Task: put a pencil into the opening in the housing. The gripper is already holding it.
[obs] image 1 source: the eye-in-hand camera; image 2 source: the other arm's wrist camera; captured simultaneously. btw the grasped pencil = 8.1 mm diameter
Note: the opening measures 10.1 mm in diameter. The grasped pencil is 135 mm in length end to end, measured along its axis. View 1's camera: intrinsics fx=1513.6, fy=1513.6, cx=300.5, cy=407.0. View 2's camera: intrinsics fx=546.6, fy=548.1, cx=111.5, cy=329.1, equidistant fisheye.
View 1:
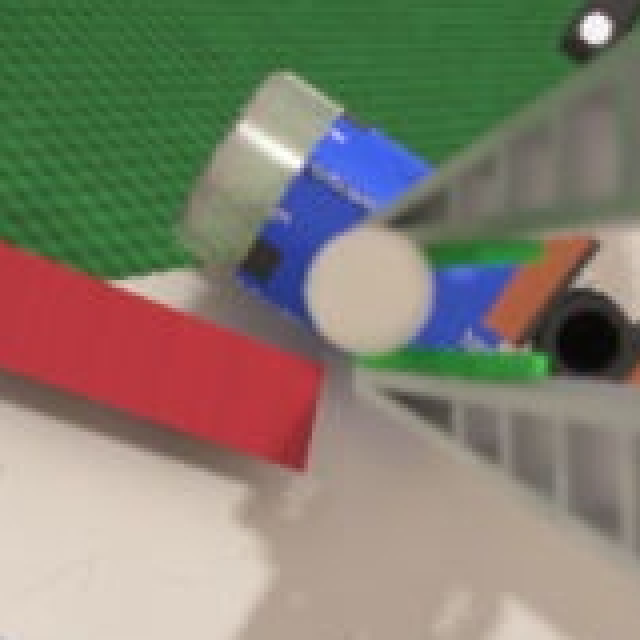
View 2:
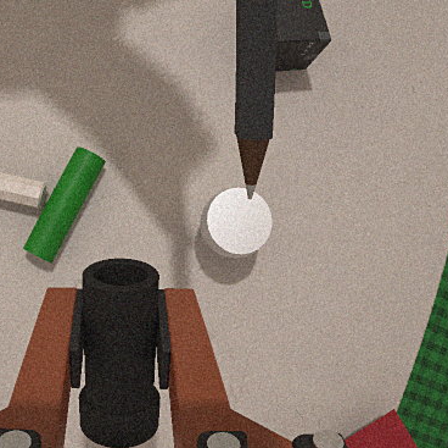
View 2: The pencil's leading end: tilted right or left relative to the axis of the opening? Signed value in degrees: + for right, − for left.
2

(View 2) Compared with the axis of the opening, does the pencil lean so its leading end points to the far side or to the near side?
Far side

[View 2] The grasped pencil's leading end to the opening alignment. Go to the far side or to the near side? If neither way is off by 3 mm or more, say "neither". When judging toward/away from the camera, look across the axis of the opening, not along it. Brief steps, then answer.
Leading end at (249, 198), opening at (120, 272)
Gap along the axis ≈ 10.3 mm
Pushed straight in, it lands at (245, 243)
Its miss has a component of 37.6 px to the far side
Scale that way ≈ 1.9 px/mm
Offset = 37.6 / 1.9 = 19.8 mm
Final answer: Near side
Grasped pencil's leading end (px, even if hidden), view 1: (381, 322)
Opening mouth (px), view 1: (588, 342)
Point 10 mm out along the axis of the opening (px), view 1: (591, 344)
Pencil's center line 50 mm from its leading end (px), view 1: (379, 316)
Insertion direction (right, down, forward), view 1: [0.14, -0.07, 0.99]
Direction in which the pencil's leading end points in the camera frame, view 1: [0.06, -0.04, 1.00]
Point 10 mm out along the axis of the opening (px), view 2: (120, 222)
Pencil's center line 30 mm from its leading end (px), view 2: (255, 56)
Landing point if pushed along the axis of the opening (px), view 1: (387, 321)
